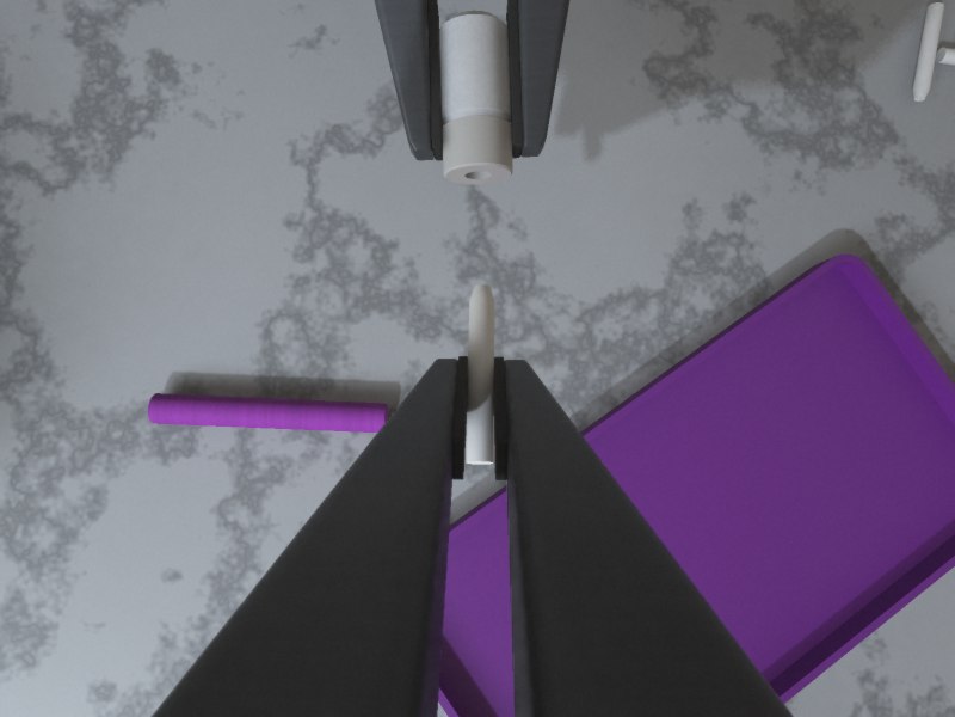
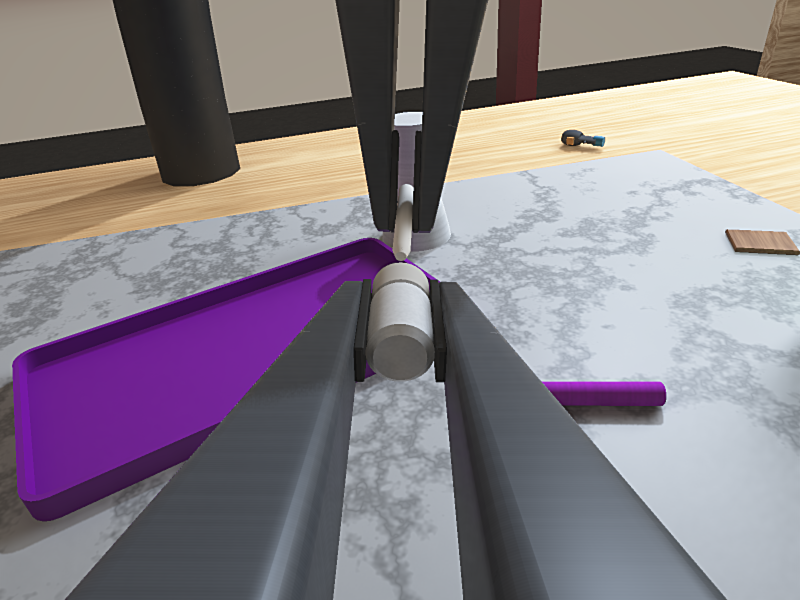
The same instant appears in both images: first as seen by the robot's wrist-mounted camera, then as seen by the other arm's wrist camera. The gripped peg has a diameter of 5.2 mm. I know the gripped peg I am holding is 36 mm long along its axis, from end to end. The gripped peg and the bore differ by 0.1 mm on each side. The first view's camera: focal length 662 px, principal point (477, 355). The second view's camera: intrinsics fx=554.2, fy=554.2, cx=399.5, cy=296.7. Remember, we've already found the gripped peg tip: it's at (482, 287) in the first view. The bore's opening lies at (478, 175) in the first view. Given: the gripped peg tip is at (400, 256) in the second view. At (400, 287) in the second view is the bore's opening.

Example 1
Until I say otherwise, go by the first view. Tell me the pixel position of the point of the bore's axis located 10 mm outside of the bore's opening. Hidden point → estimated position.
(480, 224)
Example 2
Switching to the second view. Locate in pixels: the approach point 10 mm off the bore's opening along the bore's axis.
(400, 270)
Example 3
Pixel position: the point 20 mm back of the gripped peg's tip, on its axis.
(404, 217)
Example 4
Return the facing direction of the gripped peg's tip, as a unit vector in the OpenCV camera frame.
[-0.06, 0.67, -0.74]
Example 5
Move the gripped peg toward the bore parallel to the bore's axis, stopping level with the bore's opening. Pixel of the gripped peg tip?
(400, 293)
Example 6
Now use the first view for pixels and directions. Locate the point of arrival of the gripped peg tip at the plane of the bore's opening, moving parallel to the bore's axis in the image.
(478, 177)
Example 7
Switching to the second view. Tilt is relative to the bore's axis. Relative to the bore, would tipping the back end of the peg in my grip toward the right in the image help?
No
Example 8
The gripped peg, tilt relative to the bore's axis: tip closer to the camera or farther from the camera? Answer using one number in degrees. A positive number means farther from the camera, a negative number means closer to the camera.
14
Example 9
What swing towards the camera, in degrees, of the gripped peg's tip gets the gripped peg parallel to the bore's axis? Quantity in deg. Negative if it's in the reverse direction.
14
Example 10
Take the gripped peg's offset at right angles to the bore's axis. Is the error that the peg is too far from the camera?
Yes
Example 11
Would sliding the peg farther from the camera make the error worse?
Yes
